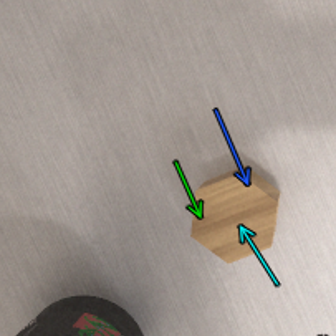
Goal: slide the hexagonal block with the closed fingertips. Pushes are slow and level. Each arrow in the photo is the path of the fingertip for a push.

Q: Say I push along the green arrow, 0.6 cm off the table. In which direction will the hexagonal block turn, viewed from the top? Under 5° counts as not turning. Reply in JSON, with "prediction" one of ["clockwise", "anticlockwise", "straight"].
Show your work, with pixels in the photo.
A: The push goes from (175, 162) to (200, 216).
In the photo, it goes mostly down.
The center of mass is at (236, 213).
The push's line passes left of the center of mass.
Pushing down, left of the center of mass, turns it counterclockwise.
Answer: {"prediction": "anticlockwise"}
